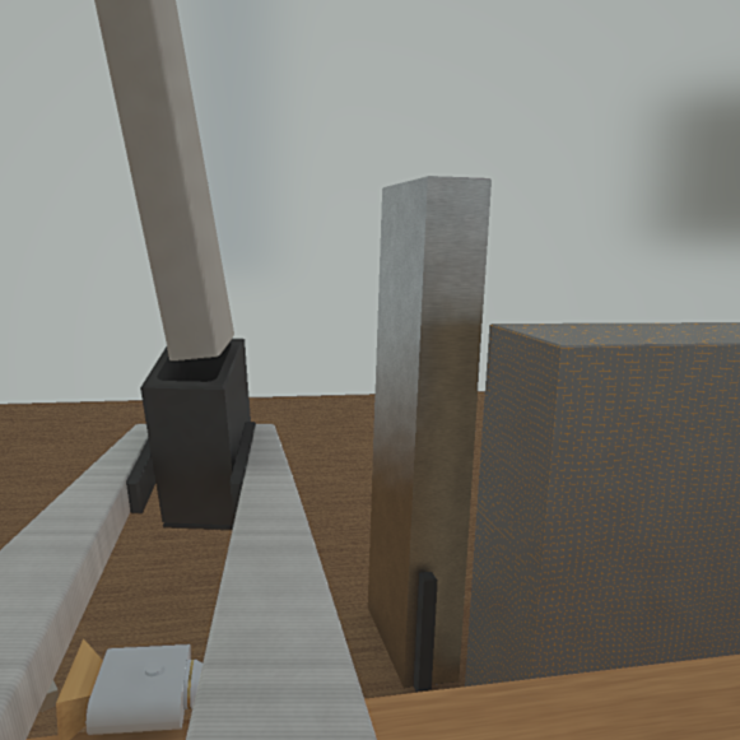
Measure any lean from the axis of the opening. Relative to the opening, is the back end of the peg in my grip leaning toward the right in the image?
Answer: No
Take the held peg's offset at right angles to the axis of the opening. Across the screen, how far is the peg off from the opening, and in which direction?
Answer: 2 mm to the right
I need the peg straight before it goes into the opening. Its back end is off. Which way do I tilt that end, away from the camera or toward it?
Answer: Toward the camera.
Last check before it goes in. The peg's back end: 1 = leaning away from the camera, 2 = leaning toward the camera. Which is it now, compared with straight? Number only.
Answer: 1
